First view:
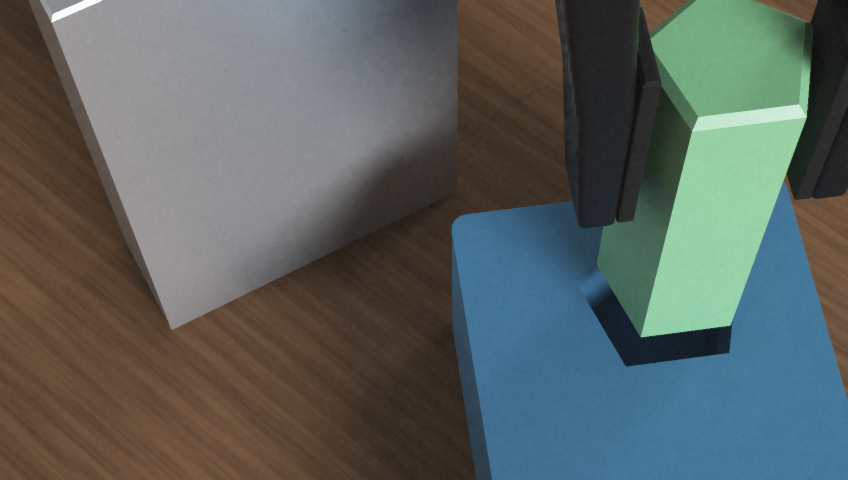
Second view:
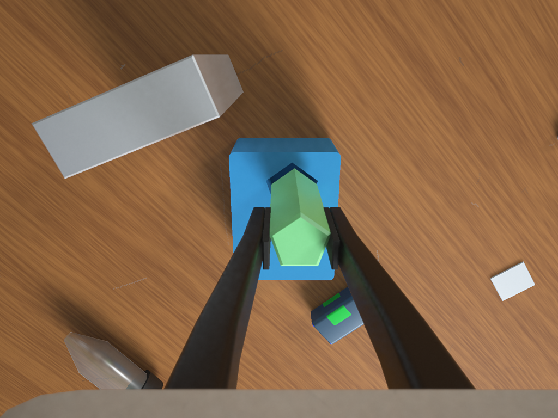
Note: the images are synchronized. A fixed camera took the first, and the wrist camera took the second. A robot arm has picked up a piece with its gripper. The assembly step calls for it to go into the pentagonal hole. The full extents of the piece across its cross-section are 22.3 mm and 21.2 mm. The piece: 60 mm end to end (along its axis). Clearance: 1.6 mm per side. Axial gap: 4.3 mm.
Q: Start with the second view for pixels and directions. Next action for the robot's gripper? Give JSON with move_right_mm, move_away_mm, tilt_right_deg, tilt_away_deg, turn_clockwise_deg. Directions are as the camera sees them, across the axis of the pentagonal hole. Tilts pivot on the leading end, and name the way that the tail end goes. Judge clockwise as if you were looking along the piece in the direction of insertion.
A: {"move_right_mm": -1.0, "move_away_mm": 0.4, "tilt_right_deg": 0, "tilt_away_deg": 0, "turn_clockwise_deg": 0}
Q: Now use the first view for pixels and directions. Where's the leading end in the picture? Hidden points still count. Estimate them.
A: [671, 279]
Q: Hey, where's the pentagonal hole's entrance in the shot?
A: [662, 295]
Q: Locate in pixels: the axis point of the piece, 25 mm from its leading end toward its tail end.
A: [693, 199]
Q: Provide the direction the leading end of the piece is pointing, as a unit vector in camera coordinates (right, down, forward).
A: [0.02, 0.47, 0.88]
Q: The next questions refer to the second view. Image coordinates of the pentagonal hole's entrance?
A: [291, 188]
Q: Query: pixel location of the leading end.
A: [294, 190]
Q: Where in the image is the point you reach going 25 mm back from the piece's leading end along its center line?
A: [296, 208]
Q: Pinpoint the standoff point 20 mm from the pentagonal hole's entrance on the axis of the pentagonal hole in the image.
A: [293, 202]
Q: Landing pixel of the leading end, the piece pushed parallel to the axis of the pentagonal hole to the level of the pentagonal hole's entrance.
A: [293, 187]
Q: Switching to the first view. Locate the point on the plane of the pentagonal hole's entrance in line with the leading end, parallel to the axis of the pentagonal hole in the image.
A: [668, 291]
